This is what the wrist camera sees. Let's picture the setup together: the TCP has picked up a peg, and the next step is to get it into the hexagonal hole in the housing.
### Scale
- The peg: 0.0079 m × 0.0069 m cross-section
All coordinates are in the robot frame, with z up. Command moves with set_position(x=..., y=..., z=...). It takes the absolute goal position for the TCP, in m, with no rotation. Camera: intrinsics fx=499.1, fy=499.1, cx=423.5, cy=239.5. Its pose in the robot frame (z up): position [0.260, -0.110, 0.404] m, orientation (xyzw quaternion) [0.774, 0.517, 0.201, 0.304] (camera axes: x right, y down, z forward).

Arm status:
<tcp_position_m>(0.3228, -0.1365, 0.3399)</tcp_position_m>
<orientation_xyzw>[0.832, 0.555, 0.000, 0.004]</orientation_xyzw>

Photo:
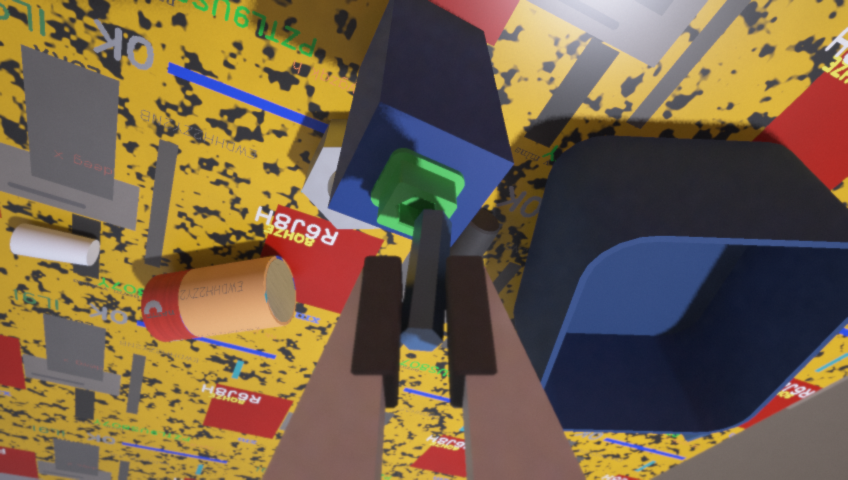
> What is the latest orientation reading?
[0.832, 0.555, 0.000, 0.004]

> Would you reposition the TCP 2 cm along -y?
set_position(x=0.3228, y=-0.1565, z=0.3399)

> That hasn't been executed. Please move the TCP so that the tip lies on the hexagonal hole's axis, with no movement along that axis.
set_position(x=0.3217, y=-0.1399, z=0.3399)
